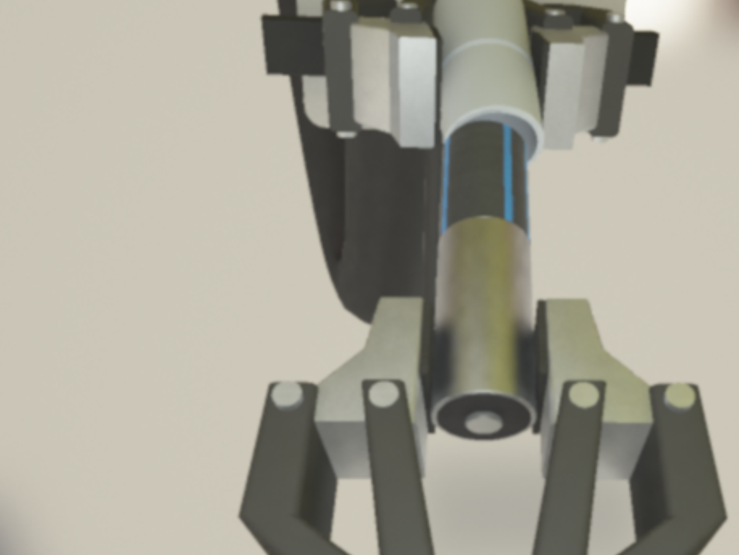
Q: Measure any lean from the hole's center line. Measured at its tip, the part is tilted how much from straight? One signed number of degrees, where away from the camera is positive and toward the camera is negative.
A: +5°
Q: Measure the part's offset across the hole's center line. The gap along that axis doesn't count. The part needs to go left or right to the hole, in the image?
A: Right
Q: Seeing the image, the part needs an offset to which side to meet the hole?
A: The right
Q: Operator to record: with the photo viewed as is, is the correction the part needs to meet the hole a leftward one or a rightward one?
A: Rightward
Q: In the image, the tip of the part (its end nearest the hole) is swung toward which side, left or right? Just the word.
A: right
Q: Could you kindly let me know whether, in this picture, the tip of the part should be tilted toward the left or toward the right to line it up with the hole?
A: The tip should be tilted toward the left.
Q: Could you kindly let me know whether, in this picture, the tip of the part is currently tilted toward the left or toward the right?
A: The tip is tilted toward the right.
